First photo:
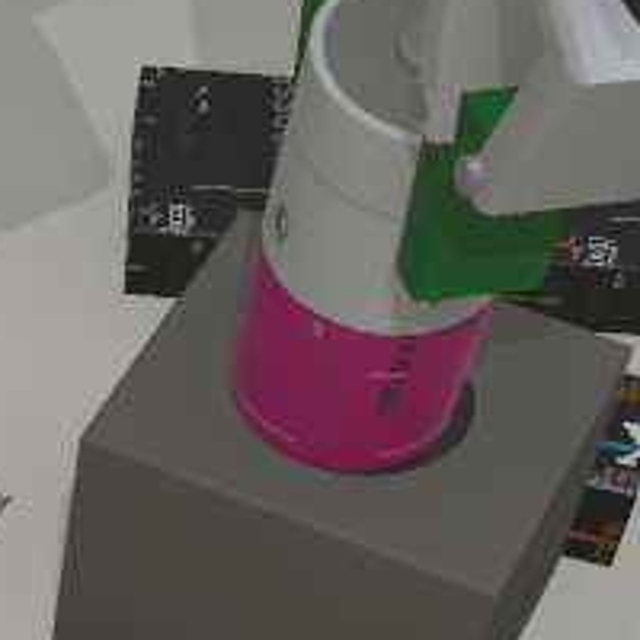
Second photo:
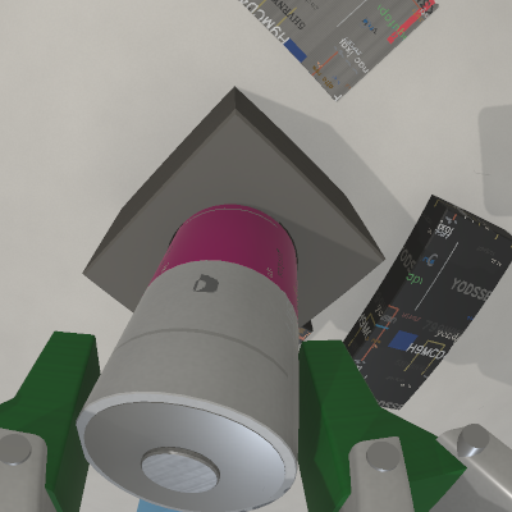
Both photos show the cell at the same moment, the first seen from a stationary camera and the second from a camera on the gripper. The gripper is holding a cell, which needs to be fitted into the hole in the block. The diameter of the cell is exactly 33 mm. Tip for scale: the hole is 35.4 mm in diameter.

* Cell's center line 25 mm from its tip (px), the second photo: (218, 321)

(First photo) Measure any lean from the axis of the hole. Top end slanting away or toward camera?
toward

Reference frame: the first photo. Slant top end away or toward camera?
away
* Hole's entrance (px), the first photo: (352, 389)

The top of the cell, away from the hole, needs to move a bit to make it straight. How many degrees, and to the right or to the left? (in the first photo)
2° to the left
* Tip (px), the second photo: (232, 262)
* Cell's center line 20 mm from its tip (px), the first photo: (370, 284)
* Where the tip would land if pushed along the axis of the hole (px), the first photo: (338, 391)
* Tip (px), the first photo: (340, 382)
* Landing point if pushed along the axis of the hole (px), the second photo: (232, 259)
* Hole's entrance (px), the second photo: (231, 266)

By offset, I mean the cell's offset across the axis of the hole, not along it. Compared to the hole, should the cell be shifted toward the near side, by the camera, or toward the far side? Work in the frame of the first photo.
Toward the far side, 0.9 mm.

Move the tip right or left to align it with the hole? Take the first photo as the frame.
Right

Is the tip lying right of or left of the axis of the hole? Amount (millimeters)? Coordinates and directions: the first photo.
1.9 mm left
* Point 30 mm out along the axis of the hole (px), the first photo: (393, 224)
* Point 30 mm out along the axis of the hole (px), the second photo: (230, 341)

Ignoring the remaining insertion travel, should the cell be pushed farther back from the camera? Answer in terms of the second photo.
Yes.

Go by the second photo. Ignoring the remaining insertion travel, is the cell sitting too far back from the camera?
No.
